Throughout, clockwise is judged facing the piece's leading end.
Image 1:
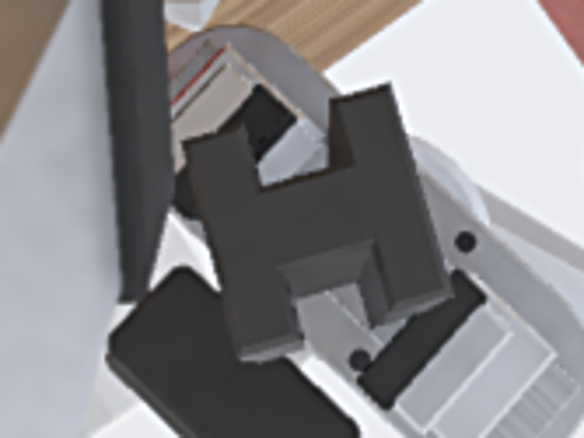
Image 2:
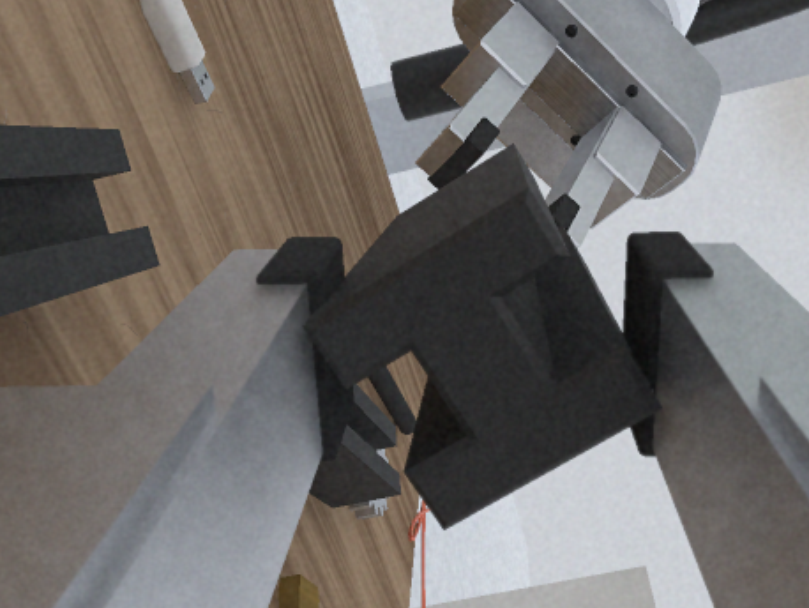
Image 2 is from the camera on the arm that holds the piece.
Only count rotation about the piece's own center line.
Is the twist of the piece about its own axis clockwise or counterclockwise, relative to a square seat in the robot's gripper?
Clockwise
